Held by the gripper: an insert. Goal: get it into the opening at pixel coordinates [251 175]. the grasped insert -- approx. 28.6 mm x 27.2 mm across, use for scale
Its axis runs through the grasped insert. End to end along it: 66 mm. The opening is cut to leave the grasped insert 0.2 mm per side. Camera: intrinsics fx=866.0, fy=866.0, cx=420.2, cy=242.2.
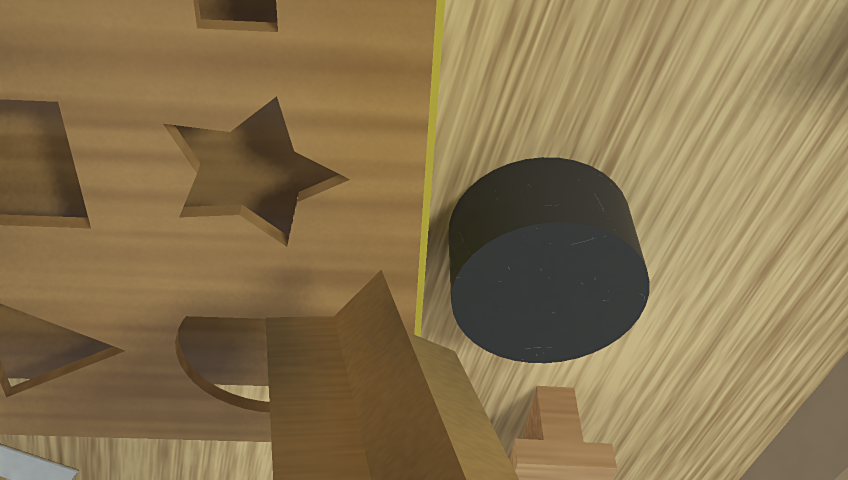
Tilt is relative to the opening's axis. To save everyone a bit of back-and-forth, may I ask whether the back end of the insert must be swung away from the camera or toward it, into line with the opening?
Away

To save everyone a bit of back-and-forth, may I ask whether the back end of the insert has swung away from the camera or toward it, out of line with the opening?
Toward

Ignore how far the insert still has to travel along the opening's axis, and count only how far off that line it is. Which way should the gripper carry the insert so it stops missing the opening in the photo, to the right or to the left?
It should carry it to the left.

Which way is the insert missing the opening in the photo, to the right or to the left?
It's missing it to the right.

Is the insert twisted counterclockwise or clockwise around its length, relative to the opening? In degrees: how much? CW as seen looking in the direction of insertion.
counterclockwise, 3 degrees

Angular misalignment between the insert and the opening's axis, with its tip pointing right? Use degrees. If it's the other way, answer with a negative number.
-6

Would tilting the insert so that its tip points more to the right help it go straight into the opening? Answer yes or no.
yes

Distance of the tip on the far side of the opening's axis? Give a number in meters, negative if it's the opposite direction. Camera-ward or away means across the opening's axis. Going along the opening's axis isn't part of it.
0.0124

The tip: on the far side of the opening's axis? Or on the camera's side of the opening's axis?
far side

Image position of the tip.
[355, 363]

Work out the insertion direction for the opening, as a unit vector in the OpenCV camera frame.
[0.00, -0.66, 0.75]

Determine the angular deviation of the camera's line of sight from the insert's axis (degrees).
28 degrees

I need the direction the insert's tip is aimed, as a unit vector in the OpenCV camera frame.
[-0.19, -0.33, 0.93]

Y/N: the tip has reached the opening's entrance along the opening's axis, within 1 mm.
no

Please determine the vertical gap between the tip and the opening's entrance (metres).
0.0245 m

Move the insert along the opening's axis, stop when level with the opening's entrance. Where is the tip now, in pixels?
[363, 252]
